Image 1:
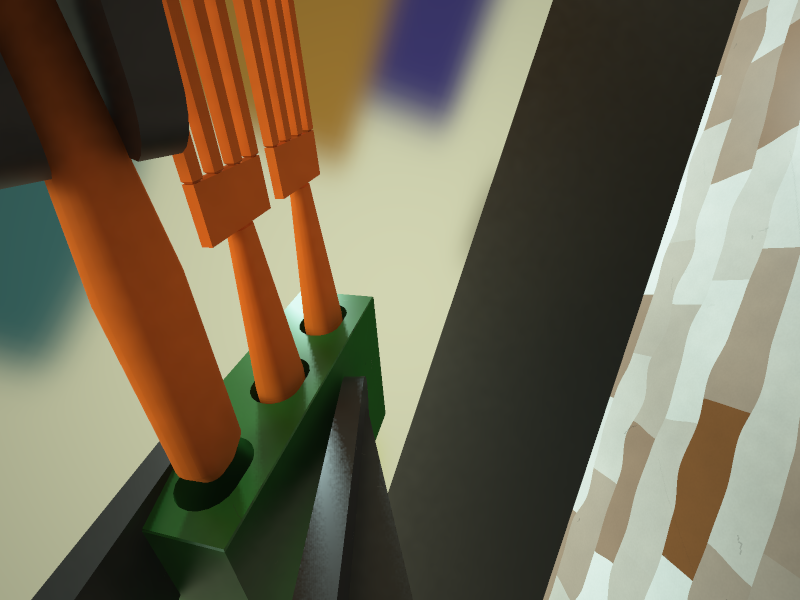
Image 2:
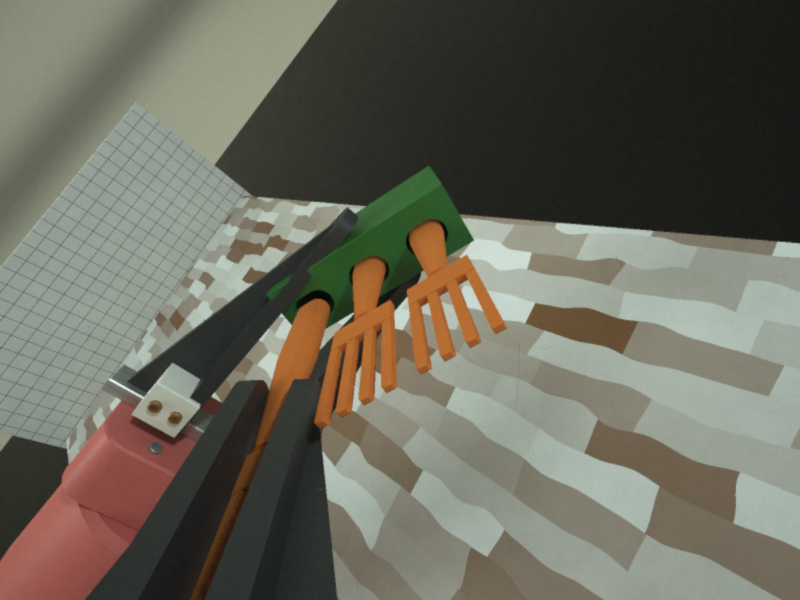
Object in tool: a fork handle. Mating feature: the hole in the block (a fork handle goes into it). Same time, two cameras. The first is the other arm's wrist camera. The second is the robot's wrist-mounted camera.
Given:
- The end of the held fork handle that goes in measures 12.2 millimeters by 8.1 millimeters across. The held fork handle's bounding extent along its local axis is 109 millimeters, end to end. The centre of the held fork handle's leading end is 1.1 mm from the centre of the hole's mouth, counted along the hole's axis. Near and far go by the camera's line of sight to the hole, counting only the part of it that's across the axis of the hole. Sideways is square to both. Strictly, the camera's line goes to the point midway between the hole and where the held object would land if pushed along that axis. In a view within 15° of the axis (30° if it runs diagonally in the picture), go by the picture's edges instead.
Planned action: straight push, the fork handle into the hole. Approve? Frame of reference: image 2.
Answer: Yes. It's lined up and straight, so push it straight in.
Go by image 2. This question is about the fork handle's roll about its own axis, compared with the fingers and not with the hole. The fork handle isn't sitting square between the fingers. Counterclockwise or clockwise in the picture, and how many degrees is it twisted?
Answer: Counterclockwise, 31°
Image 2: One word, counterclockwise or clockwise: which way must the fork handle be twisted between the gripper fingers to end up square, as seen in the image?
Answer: clockwise
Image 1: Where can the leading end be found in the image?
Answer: (216, 463)
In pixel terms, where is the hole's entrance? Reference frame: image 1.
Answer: (215, 470)
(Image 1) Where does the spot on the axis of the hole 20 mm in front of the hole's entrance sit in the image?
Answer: (177, 384)
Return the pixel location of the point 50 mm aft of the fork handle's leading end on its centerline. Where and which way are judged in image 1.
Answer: (91, 172)
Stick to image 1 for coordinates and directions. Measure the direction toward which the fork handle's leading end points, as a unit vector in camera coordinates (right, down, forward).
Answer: [0.06, 0.85, 0.52]
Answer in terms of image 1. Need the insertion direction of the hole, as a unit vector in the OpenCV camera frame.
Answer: [0.06, 0.85, 0.52]
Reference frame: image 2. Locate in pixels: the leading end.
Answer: (315, 307)
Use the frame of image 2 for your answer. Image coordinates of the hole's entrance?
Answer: (314, 306)
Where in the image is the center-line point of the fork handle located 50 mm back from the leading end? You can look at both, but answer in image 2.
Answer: (286, 391)
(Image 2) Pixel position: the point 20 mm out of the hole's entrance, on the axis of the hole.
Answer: (305, 333)
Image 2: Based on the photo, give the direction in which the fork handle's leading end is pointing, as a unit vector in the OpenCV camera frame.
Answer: [-0.03, -0.41, 0.91]
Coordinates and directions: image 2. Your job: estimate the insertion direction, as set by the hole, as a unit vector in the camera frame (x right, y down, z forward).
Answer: [-0.03, -0.41, 0.91]
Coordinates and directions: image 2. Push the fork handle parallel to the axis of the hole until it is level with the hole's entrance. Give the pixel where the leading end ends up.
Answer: (316, 306)
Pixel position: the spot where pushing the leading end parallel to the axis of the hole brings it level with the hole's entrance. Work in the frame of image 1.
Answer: (217, 468)
